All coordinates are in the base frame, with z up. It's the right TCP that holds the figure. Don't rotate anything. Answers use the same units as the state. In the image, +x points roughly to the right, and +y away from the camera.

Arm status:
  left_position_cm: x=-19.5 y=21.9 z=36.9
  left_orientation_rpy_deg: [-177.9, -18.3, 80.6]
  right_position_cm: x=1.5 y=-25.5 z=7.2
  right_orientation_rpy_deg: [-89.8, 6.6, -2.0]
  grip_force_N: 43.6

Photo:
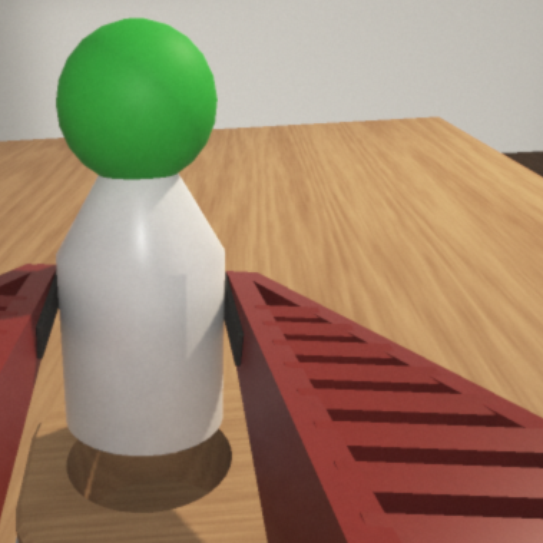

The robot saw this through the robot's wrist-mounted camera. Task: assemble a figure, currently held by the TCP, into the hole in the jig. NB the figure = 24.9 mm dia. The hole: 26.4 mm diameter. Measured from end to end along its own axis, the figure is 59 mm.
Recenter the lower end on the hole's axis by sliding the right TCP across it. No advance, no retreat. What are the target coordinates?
x=1.5 y=-25.8 z=7.2
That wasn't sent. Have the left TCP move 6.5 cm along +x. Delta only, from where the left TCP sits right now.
x=6.5 y=0.0 z=0.0
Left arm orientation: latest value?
[-177.9, -18.3, 80.6]
